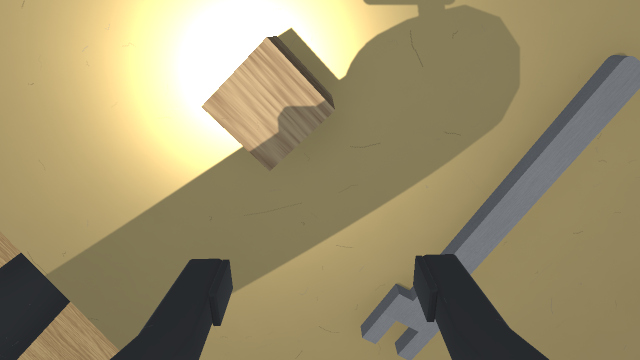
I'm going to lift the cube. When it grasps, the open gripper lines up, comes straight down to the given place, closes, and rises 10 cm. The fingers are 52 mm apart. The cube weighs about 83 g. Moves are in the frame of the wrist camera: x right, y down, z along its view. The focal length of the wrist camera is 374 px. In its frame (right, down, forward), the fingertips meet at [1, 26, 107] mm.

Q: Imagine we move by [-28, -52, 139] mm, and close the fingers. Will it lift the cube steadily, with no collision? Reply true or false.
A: false
